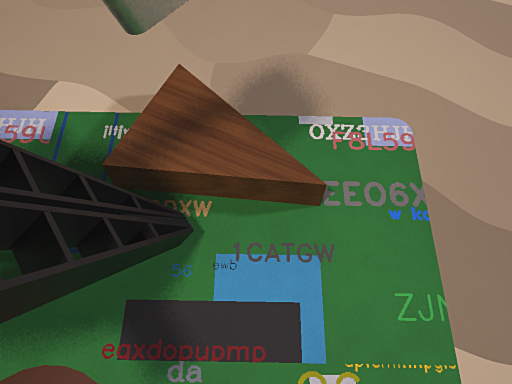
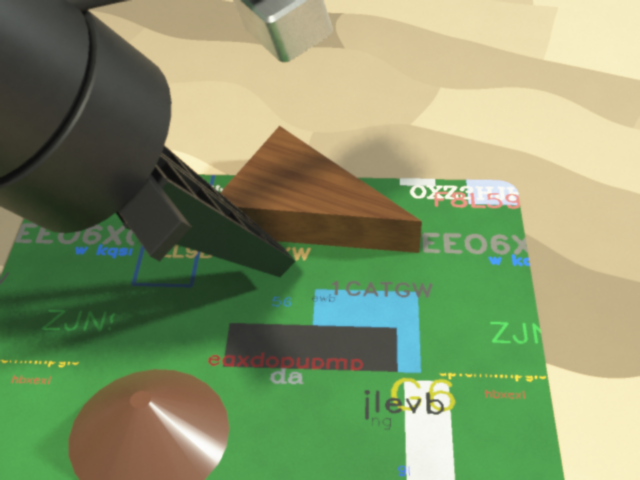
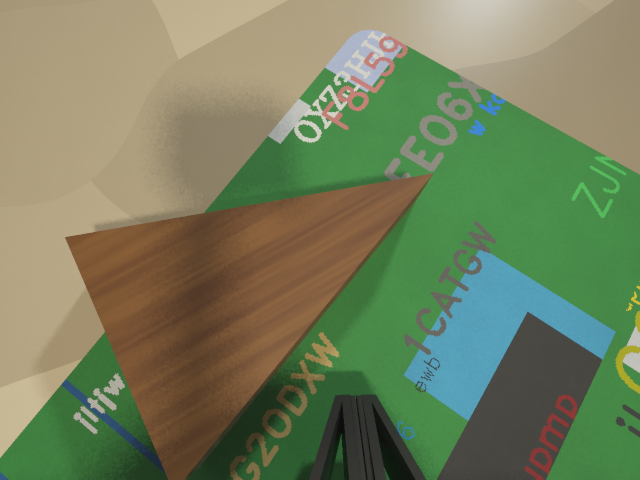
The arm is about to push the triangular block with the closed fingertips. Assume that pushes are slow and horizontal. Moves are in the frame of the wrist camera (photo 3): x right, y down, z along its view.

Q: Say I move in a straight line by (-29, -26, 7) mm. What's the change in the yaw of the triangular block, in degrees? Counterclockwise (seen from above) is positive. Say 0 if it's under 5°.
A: 0
